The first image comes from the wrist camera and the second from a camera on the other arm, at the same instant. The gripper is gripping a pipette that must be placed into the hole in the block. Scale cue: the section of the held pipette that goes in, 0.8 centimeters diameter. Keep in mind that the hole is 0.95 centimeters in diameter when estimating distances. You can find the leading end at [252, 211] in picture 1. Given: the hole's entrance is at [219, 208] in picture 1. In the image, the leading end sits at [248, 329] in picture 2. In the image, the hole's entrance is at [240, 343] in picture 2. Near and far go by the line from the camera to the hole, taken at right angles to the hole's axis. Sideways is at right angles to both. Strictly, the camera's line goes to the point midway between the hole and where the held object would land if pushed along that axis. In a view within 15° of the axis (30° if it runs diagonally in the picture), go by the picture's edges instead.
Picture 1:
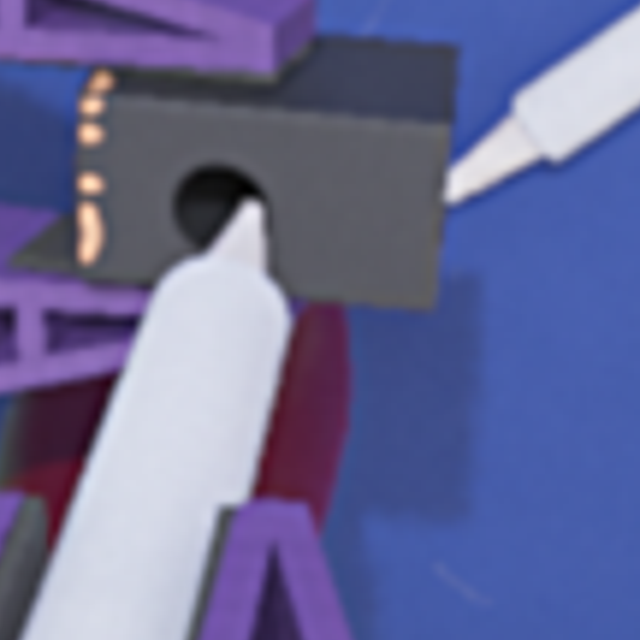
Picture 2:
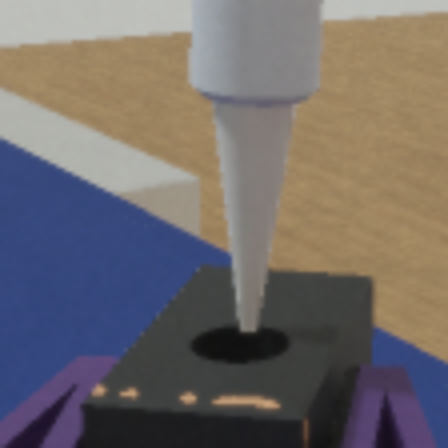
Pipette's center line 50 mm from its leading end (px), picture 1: [173, 469]
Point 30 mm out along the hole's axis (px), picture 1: [168, 335]
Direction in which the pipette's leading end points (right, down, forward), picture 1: [0.05, -0.41, 0.91]
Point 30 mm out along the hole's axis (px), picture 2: [236, 29]
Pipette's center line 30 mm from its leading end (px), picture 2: [257, 22]
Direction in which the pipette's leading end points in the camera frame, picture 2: [-0.07, 0.96, 0.28]
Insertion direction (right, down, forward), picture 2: [-0.03, 0.96, 0.28]
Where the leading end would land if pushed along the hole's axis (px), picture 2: [248, 330]
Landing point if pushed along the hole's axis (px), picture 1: [252, 211]
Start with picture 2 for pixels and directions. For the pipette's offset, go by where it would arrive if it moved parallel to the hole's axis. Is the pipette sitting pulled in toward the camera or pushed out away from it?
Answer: Pushed out away from the camera, 3.2 mm.
